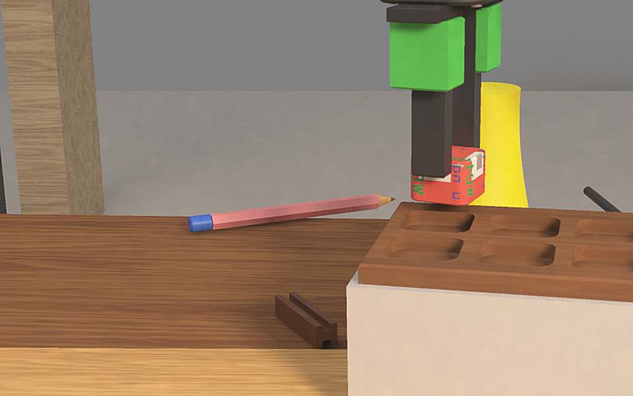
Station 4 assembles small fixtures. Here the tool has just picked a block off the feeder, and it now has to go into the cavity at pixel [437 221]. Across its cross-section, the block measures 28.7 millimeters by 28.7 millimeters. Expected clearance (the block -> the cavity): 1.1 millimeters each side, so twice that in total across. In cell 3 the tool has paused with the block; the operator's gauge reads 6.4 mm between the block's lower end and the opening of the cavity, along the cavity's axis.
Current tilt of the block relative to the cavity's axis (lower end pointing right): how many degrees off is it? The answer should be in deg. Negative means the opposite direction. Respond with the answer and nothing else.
0
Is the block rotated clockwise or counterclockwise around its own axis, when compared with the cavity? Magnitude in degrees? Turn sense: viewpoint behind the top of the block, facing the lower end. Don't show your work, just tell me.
12° clockwise
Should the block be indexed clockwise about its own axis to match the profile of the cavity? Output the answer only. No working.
No
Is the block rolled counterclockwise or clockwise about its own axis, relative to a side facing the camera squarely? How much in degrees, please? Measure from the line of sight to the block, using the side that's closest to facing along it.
20° clockwise
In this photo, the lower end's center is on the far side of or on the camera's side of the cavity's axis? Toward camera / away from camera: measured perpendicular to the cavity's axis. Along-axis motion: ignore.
Far side
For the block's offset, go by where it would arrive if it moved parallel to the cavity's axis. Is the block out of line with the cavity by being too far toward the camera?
No
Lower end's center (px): (447, 195)
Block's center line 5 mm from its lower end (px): (448, 185)
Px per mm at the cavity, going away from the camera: 0.7
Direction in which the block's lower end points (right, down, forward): [0.02, 0.96, 0.27]
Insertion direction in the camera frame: [0.02, 0.96, 0.27]
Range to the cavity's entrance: 51.1 cm
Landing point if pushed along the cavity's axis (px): (447, 209)
